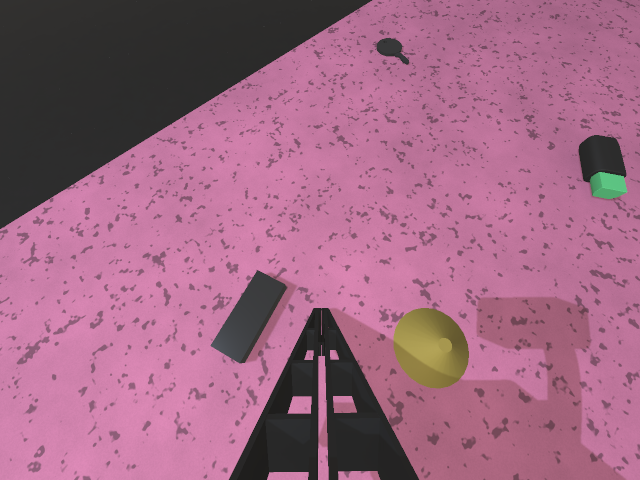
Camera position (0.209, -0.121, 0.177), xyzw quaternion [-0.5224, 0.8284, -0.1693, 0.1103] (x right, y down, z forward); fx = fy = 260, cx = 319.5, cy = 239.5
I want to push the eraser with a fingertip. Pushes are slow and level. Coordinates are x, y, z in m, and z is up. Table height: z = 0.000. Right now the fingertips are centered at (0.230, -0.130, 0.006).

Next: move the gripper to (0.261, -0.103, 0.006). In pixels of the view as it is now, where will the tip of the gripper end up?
(263, 287)

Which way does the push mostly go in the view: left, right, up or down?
left

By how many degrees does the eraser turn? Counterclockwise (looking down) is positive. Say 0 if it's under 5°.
30
